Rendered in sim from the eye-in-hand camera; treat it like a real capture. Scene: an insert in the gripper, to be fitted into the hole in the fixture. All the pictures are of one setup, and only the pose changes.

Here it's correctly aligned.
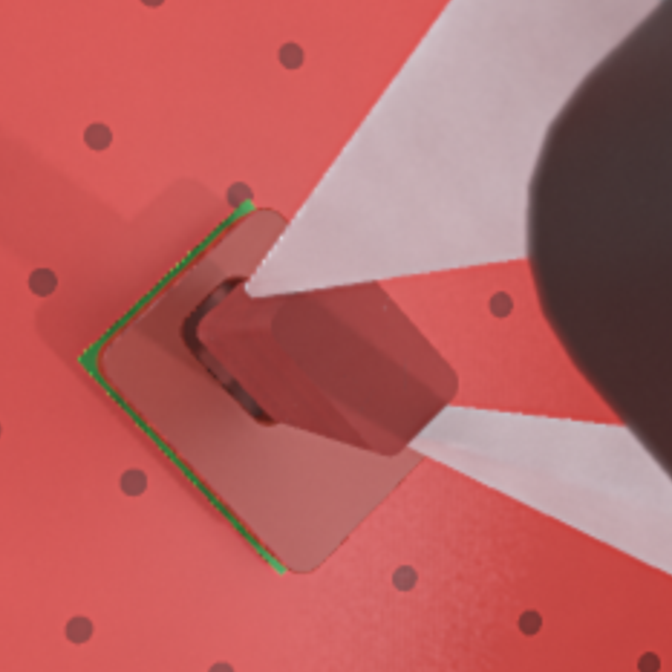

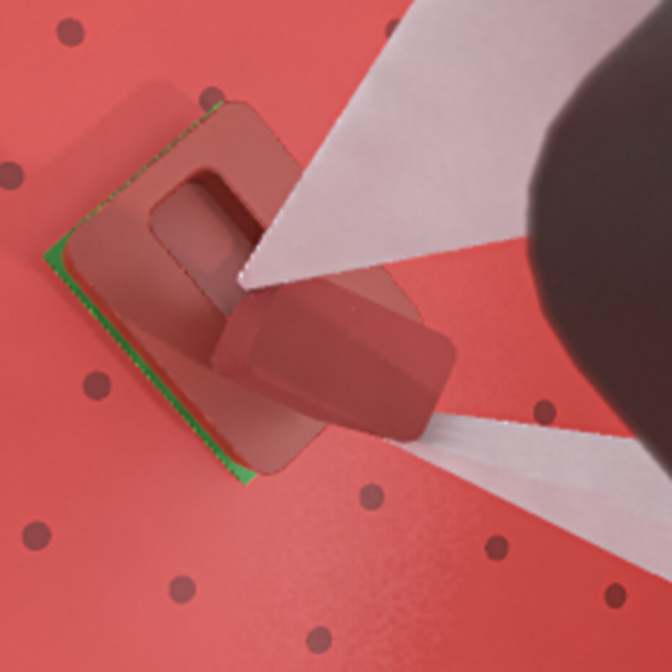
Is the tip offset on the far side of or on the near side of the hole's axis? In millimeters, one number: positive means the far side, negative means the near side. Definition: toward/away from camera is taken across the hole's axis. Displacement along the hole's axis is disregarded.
+6.9
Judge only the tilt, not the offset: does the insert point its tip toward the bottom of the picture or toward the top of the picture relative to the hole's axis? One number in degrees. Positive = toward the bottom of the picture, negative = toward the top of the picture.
+3
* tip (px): (284, 360)
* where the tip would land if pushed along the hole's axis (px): (273, 360)

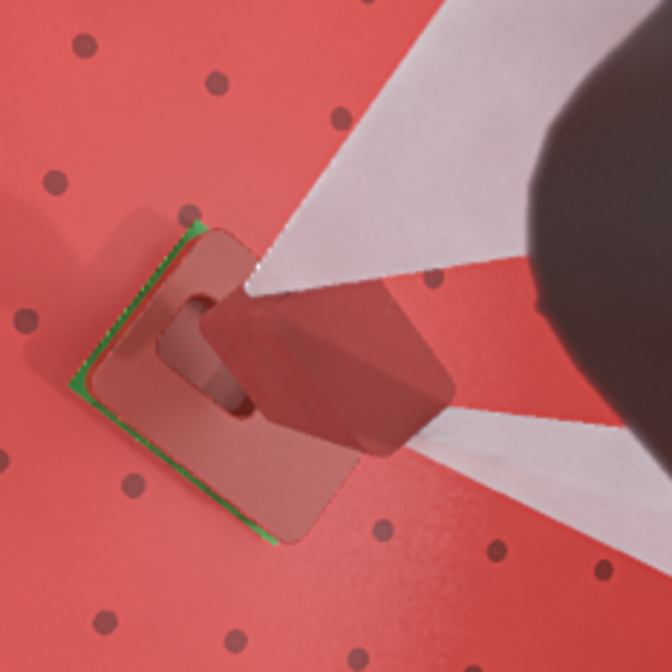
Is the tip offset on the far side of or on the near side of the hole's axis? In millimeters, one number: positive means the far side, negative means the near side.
-0.2
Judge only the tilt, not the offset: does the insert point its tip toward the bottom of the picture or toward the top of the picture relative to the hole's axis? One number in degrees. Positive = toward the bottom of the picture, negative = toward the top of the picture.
0
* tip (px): (265, 351)
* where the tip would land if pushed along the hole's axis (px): (221, 349)

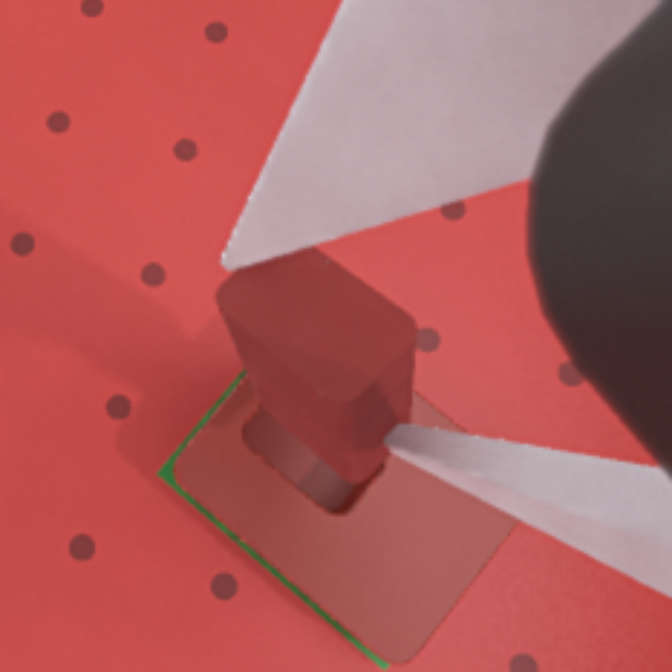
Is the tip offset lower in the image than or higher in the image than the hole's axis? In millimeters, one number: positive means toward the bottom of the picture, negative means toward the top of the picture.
-7.3
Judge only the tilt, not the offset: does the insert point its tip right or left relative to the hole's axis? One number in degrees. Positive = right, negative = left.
+15
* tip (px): (331, 411)
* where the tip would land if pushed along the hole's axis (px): (309, 420)

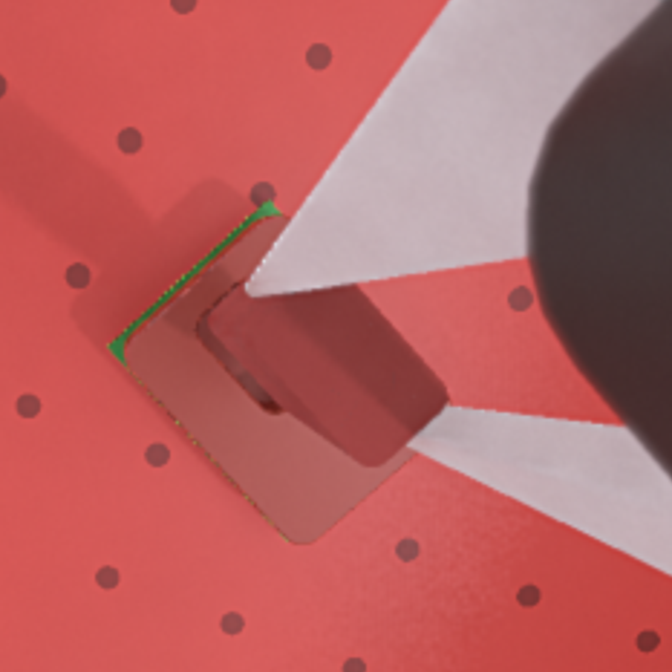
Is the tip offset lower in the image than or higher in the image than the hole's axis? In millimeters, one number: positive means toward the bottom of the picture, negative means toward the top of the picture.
-5.0
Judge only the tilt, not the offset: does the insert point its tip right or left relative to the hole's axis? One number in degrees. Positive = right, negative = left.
-2
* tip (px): (277, 341)
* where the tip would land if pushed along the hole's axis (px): (256, 330)

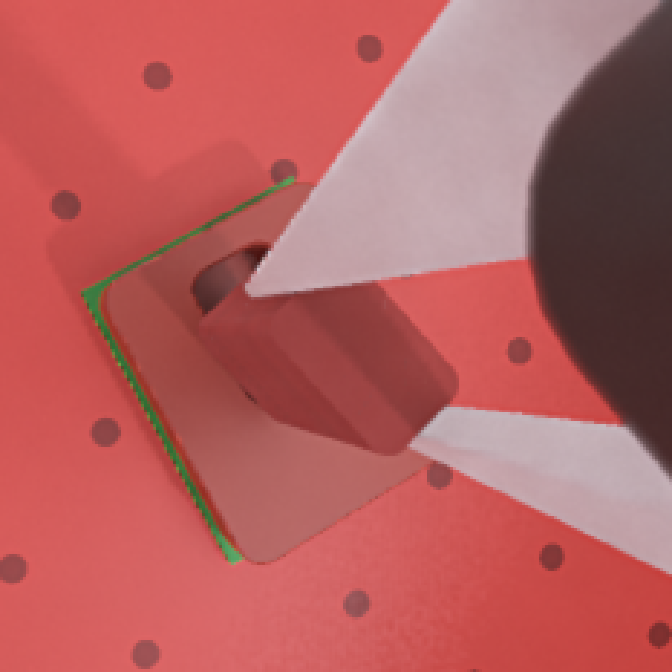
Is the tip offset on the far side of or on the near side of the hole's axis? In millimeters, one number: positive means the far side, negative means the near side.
+0.3
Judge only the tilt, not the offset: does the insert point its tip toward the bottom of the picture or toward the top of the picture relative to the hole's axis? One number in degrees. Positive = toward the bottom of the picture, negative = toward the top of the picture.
0
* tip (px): (265, 351)
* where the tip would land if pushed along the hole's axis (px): (263, 351)

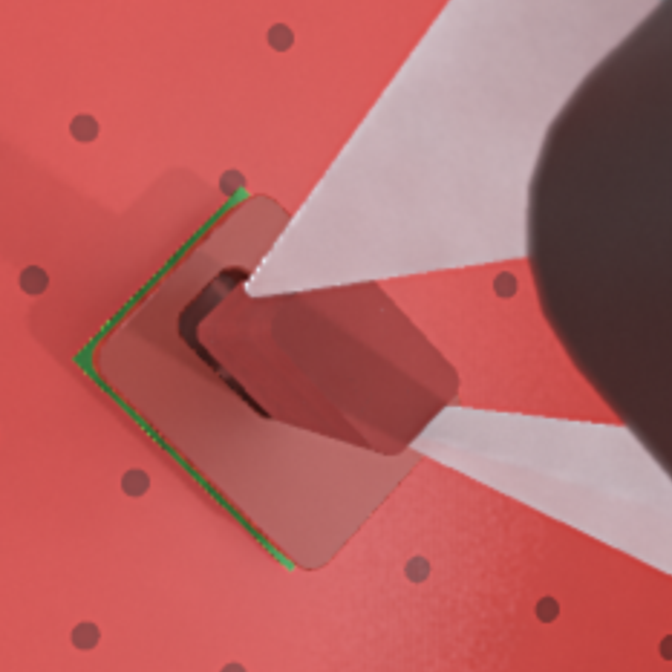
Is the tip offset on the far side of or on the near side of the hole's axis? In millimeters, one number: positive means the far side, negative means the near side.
+2.1
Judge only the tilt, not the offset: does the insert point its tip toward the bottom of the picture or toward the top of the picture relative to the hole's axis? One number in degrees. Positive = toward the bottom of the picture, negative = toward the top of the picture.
0
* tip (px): (266, 351)
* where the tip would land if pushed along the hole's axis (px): (260, 351)

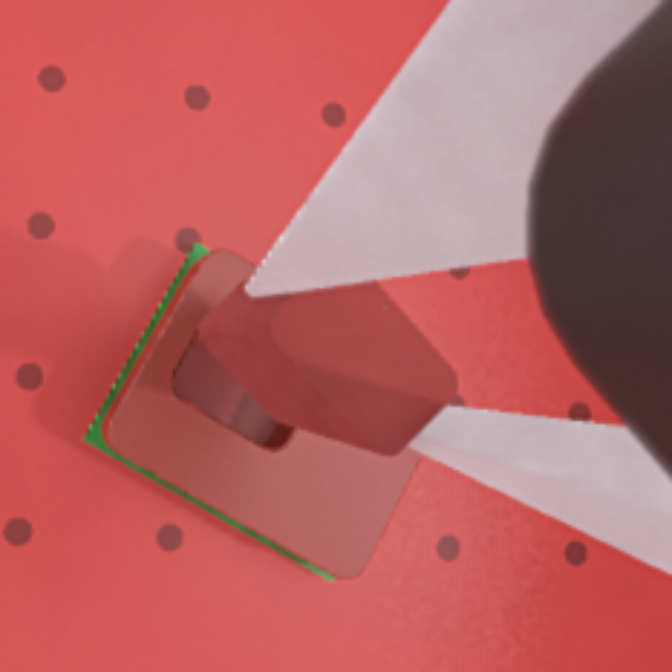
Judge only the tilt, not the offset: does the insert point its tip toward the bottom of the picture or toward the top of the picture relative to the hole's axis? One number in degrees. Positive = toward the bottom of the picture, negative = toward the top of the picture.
-4
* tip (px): (265, 351)
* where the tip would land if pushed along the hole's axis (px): (244, 354)
